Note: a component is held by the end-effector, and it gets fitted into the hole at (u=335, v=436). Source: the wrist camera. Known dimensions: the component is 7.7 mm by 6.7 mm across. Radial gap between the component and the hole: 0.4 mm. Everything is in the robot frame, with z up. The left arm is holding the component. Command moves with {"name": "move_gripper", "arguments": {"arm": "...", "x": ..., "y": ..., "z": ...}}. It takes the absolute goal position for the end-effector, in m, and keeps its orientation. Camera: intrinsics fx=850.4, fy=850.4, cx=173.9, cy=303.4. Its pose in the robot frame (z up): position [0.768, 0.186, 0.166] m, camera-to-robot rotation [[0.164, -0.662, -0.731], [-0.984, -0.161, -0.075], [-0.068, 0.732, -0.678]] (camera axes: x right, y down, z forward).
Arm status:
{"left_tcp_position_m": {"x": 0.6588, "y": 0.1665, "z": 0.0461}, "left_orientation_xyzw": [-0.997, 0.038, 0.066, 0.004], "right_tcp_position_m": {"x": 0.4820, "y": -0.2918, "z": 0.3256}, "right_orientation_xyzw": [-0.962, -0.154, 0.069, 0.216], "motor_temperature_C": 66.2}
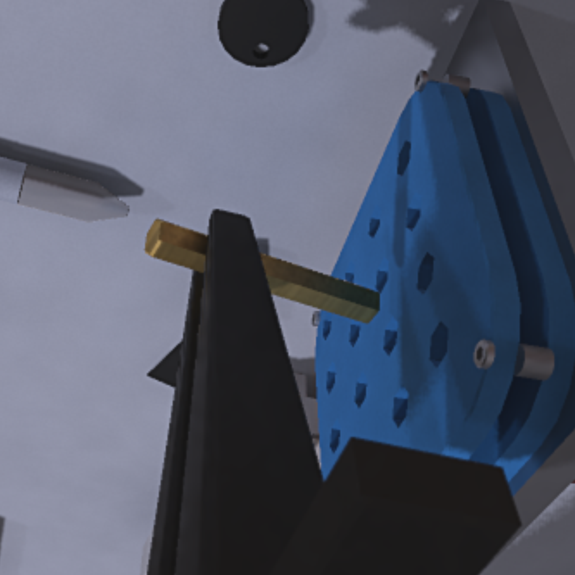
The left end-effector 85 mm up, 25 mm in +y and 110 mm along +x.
{"name": "move_gripper", "arguments": {"arm": "left", "x": 0.7688, "y": 0.1915, "z": 0.1311}}
